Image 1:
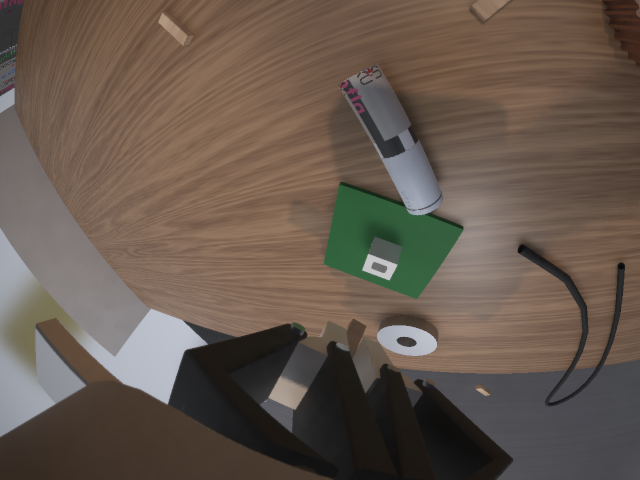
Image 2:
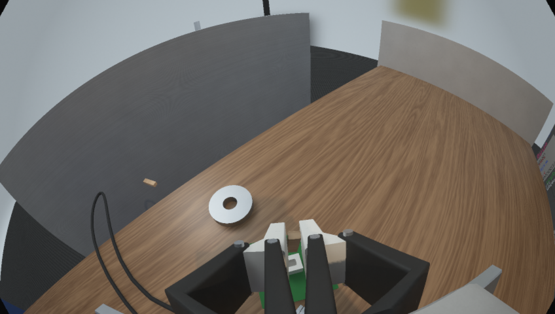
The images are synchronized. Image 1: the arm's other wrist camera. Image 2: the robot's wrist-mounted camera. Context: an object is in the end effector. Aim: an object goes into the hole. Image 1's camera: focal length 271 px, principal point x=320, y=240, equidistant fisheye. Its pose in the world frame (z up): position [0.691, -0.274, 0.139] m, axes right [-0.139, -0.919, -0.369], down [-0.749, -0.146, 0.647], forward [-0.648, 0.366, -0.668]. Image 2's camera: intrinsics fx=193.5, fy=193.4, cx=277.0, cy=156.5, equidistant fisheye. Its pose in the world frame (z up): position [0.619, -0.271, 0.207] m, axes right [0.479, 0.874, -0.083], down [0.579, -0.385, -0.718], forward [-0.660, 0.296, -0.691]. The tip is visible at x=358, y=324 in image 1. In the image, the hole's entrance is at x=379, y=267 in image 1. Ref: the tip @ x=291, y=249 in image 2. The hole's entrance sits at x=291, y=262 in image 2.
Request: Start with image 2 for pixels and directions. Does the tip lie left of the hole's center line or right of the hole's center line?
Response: Right
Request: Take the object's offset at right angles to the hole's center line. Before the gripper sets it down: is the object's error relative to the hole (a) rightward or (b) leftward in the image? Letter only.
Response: a
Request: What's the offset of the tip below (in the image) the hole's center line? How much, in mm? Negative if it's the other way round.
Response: -0.4
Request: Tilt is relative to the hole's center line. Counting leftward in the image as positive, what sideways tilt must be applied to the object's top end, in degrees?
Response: 4°
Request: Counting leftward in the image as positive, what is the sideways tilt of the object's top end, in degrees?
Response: -4°
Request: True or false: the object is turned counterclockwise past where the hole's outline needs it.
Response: False
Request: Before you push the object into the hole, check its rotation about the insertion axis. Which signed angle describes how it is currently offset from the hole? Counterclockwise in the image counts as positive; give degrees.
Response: -10°
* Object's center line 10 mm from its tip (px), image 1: x=350, y=341
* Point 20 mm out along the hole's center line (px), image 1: x=370, y=295
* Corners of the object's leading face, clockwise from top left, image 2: x=285, y=245, x=296, y=245, x=297, y=252, x=286, y=252
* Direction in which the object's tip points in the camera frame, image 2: [0.01, 0.70, 0.71]
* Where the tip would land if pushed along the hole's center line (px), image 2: x=292, y=262
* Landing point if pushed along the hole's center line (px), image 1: x=377, y=267
